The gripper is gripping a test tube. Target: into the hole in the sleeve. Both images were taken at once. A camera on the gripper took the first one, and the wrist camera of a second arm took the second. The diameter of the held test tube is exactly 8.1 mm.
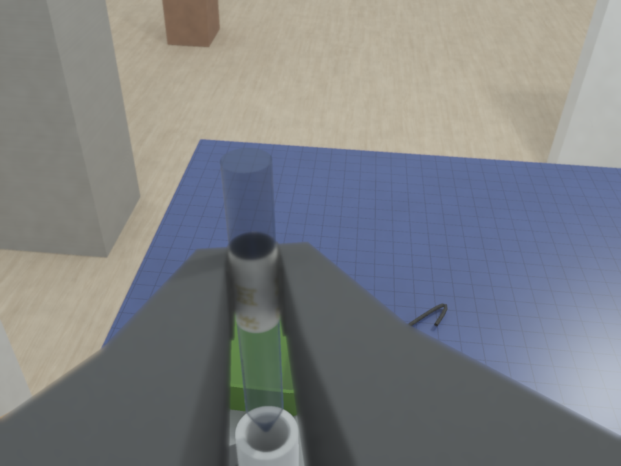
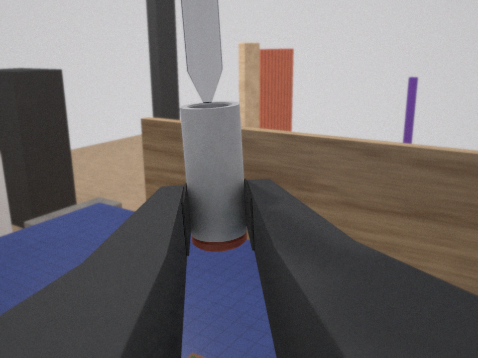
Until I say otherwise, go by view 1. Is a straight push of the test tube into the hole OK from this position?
Yes. It's lined up and straight, so push it straight in.
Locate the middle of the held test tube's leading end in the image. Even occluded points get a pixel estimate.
x=266, y=428
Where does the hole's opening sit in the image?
x=266, y=431
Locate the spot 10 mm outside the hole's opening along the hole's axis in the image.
x=264, y=402
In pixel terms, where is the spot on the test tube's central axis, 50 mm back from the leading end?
x=252, y=249
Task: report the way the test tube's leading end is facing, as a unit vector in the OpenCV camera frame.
[0.00, 0.81, 0.59]
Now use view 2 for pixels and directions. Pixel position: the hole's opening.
x=209, y=105
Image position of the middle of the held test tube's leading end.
x=207, y=102
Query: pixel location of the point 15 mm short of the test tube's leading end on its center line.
x=202, y=35
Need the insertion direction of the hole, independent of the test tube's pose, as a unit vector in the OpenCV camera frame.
[0.06, 0.96, 0.28]
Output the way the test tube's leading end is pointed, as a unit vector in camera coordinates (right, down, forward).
[0.06, 0.96, 0.28]
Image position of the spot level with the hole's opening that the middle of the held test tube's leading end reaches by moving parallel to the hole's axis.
x=207, y=105
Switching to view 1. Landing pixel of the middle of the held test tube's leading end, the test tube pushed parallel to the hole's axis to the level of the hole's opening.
x=266, y=430
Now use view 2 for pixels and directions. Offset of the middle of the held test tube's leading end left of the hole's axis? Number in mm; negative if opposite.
0.5
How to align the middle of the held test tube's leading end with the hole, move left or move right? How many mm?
Right, 0.5 mm
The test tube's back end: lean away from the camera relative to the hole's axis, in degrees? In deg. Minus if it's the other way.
0
